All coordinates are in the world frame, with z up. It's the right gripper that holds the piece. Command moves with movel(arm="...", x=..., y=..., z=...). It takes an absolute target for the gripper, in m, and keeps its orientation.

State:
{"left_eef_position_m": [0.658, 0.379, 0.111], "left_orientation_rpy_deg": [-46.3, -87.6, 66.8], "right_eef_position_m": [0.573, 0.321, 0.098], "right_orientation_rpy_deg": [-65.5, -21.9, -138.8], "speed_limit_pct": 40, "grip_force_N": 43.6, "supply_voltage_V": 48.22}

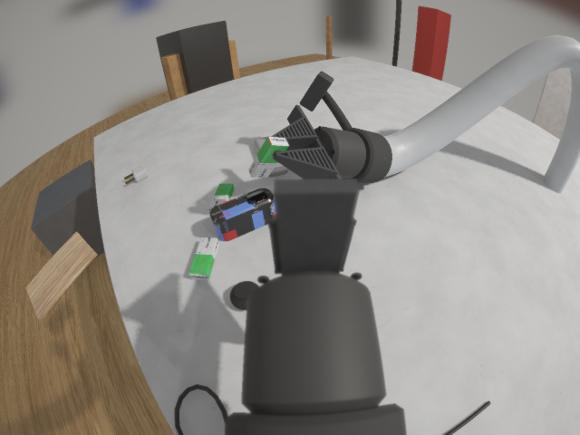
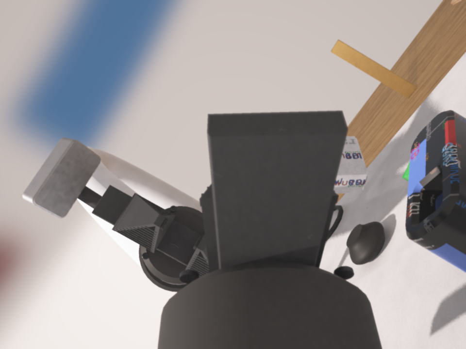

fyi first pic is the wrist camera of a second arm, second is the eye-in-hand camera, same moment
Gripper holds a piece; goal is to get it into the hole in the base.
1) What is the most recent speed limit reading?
40%
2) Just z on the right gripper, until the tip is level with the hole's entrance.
movel(arm="right", x=0.573, y=0.321, z=0.069)
